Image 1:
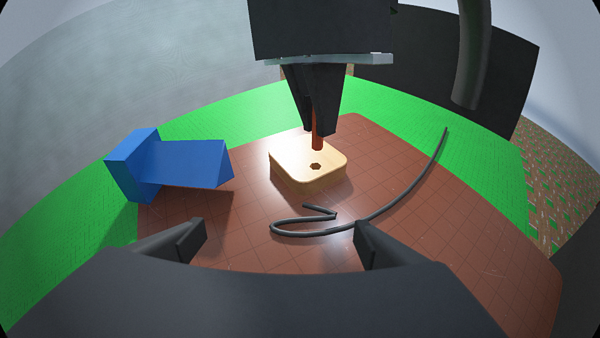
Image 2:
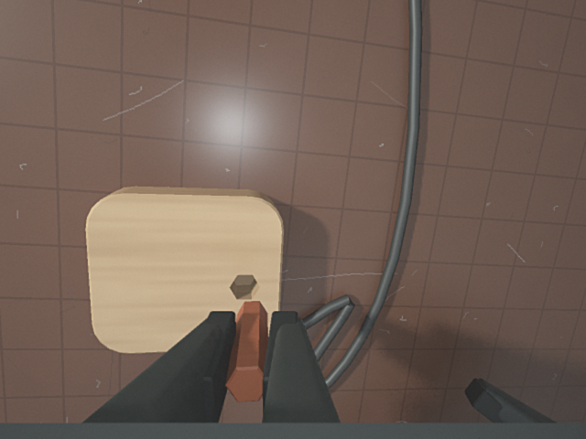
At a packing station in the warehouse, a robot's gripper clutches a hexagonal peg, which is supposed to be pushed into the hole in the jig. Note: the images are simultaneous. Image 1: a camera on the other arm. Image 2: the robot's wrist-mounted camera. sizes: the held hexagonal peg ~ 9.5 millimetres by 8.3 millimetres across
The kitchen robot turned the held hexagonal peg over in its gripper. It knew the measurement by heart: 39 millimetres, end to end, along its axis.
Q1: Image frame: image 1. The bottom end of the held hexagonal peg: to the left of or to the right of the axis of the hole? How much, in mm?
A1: 1.0 mm right

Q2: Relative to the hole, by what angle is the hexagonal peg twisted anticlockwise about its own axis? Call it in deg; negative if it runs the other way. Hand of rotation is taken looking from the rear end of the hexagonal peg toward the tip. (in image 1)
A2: 3

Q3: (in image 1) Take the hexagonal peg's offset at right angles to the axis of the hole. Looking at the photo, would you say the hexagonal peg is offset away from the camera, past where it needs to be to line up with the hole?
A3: No

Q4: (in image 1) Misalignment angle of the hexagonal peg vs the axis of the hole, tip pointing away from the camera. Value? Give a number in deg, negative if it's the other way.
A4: -6

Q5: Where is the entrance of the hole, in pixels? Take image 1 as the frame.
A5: (315, 166)

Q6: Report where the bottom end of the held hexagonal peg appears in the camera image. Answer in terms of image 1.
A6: (317, 148)

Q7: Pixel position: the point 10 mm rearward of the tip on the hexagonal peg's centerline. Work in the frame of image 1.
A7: (317, 137)

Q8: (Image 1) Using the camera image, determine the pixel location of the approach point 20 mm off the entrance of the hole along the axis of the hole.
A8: (316, 147)

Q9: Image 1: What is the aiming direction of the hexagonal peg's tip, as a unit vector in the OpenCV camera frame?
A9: [0.01, 0.83, 0.56]

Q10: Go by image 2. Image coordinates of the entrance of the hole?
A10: (244, 287)

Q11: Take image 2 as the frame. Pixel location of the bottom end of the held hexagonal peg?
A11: (252, 312)

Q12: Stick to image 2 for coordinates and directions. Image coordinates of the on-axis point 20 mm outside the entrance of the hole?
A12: (246, 313)

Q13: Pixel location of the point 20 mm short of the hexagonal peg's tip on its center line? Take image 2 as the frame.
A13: (250, 343)

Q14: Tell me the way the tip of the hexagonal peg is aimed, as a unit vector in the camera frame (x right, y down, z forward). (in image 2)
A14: [-0.09, -0.15, 0.98]

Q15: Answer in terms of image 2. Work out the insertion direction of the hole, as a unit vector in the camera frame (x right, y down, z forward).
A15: [-0.16, -0.22, 0.96]

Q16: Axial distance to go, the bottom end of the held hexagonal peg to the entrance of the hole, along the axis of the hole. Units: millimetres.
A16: 19.9 mm

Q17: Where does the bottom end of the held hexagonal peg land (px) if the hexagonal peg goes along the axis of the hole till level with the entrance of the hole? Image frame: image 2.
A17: (249, 287)

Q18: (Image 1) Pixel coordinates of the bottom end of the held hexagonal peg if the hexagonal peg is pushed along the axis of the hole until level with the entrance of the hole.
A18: (316, 167)

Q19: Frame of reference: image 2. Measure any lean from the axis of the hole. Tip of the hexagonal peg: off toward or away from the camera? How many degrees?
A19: Away, 4°

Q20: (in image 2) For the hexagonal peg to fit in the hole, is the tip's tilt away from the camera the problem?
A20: Yes
